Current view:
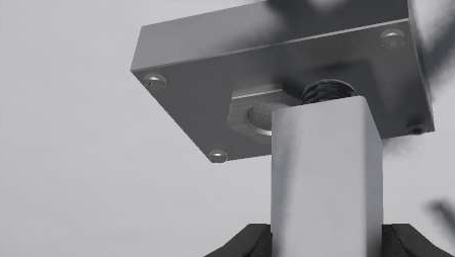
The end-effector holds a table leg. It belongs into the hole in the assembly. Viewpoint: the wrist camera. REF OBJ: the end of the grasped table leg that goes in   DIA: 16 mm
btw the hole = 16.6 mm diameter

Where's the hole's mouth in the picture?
(272, 119)
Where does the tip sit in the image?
(329, 94)
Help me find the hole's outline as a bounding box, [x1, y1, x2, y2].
[246, 104, 298, 133]
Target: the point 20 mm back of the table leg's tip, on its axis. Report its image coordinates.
(329, 154)
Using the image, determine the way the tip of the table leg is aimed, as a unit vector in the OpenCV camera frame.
[0.00, -0.82, 0.58]
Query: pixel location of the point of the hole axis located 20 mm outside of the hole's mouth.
(268, 174)
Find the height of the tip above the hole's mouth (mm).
4.1
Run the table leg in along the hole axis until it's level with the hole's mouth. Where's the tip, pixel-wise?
(329, 83)
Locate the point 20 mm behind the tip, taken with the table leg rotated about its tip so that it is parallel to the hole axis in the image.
(328, 154)
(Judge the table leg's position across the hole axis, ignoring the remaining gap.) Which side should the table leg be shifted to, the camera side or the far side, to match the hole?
The far side, 19.8 mm.
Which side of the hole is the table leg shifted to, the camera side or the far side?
The camera side, 19.8 mm.
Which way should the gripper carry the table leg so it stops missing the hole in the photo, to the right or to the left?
It should carry it to the left.
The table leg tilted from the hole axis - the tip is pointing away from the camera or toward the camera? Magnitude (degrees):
0°
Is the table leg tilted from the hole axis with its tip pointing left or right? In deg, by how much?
0°
